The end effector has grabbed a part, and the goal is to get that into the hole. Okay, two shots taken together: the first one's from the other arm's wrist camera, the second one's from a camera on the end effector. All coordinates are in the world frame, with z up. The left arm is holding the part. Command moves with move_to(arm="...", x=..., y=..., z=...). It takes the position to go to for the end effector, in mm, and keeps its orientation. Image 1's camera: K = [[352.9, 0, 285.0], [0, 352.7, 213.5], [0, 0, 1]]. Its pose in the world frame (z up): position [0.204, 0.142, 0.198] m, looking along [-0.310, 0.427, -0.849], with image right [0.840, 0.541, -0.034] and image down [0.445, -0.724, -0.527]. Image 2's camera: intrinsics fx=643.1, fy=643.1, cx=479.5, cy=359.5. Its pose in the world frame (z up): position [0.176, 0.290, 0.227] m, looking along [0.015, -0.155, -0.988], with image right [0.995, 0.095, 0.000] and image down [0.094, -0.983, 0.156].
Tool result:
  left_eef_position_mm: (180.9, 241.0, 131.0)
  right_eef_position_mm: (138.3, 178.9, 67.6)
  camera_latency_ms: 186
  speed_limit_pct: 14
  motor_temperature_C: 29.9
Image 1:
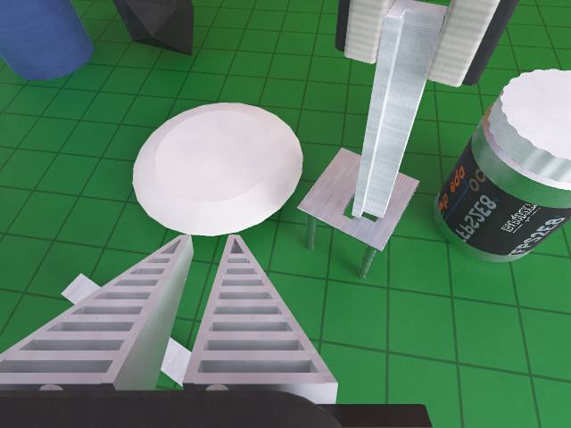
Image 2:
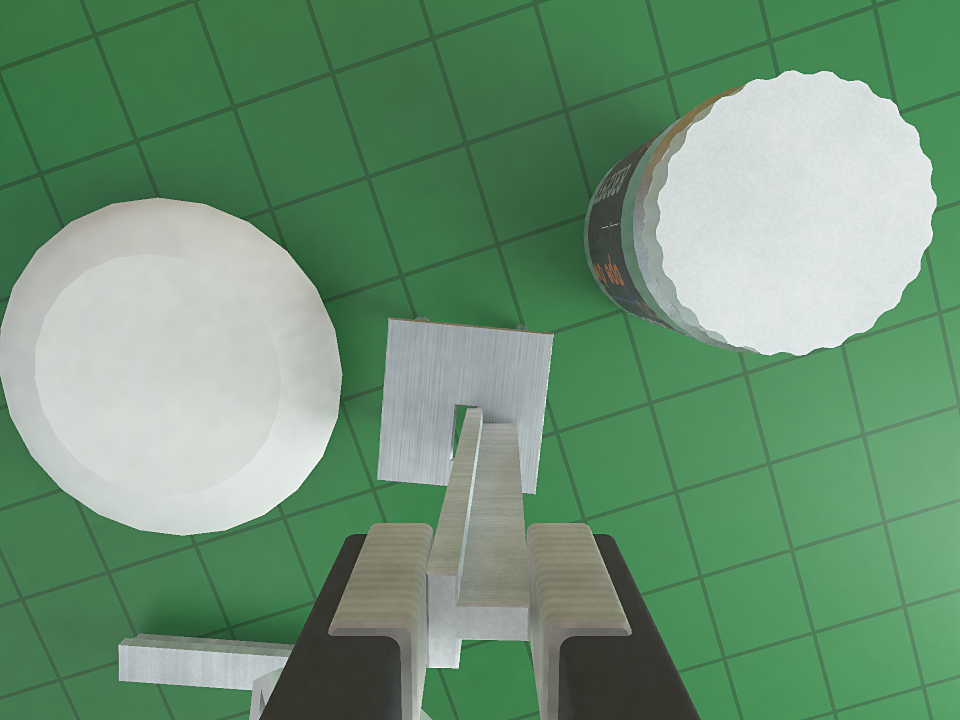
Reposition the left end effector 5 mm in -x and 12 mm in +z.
move_to(arm="left", x=175.9, y=241.0, z=143.0)
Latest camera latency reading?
186 ms
